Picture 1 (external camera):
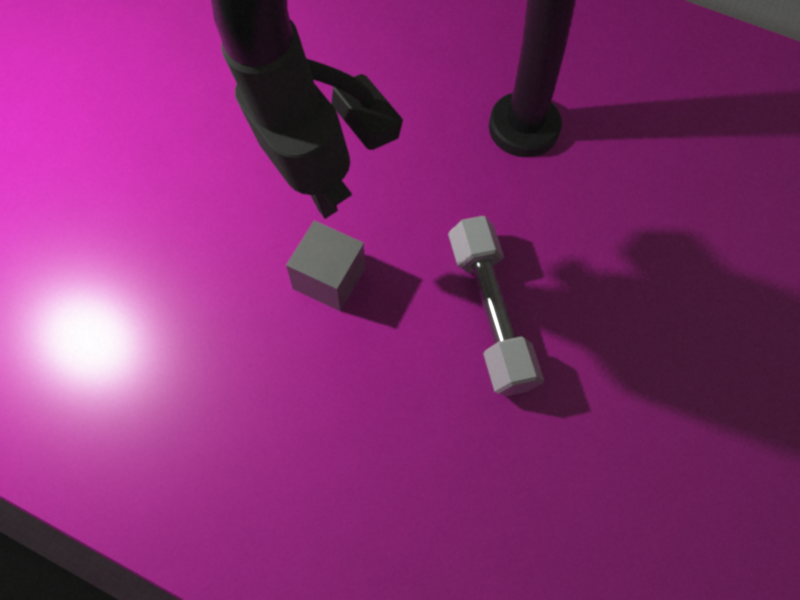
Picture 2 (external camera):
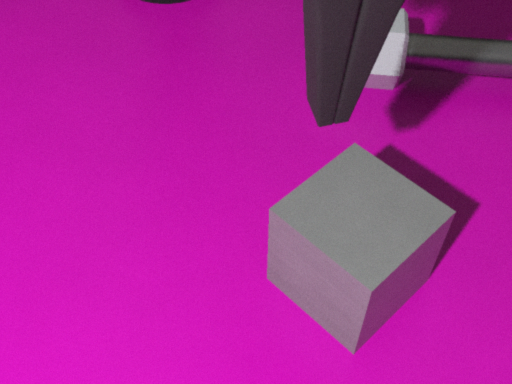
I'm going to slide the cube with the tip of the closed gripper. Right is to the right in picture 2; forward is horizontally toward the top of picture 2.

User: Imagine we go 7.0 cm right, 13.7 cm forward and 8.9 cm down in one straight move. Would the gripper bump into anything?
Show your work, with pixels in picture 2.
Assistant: Path of the gripper's tip: [327, 111] to [405, 67]
Height above the table: 11.0 cm to 2.2 cm
After 15.9 cm, a finger hits the dumbbell at [401, 58].
Answer: Yes.
